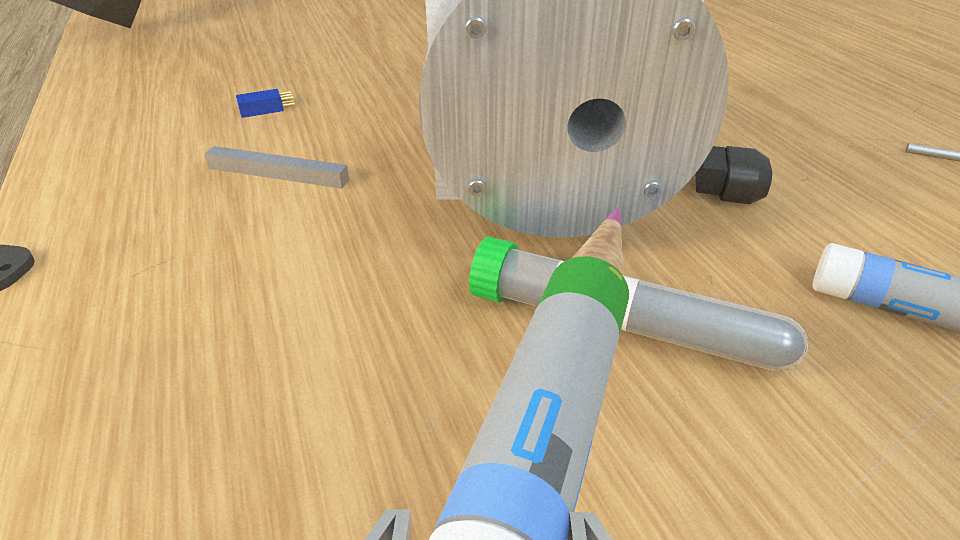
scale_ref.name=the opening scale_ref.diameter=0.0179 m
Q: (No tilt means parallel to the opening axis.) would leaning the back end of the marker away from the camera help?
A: yes

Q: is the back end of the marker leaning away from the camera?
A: no

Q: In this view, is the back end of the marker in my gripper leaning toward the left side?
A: Yes

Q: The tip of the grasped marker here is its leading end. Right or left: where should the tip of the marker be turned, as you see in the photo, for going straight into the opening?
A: left

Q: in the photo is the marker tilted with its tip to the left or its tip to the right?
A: right

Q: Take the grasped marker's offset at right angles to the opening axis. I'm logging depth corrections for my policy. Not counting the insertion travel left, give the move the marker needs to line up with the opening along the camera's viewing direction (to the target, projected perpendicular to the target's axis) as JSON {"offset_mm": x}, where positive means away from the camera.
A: {"offset_mm": -4.9}

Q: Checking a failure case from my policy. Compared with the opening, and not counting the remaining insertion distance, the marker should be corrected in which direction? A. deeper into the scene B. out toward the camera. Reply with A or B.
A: B

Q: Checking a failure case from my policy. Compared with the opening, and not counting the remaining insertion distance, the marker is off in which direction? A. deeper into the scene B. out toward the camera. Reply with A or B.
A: A
